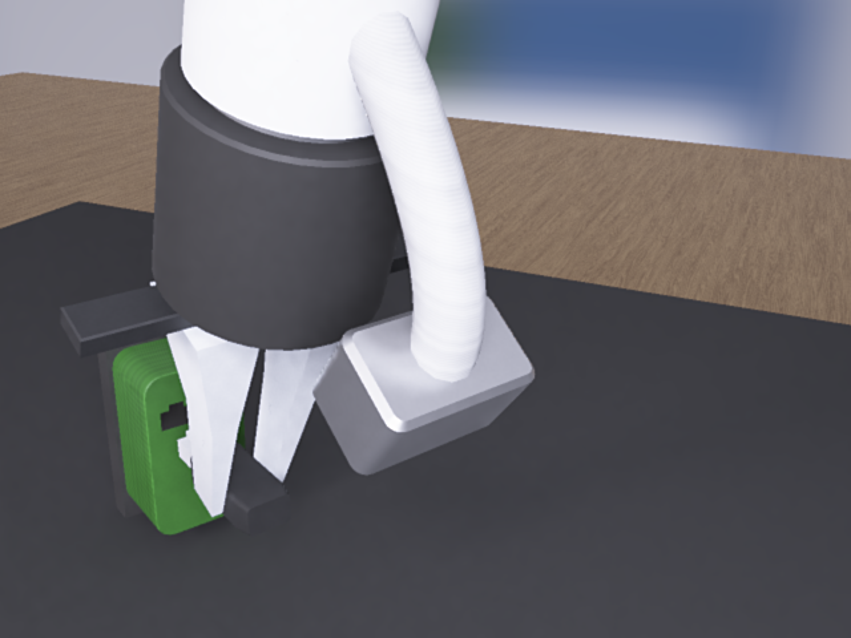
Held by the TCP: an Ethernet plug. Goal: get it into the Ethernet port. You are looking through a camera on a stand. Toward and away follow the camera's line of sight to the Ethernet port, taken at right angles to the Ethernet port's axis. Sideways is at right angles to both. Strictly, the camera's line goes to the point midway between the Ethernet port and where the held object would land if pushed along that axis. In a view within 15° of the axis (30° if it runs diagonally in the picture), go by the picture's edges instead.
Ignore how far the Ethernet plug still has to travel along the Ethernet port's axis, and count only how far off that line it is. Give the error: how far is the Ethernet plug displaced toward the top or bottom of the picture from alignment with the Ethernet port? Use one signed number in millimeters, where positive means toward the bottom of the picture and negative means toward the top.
+2.1 mm

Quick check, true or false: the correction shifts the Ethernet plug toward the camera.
True
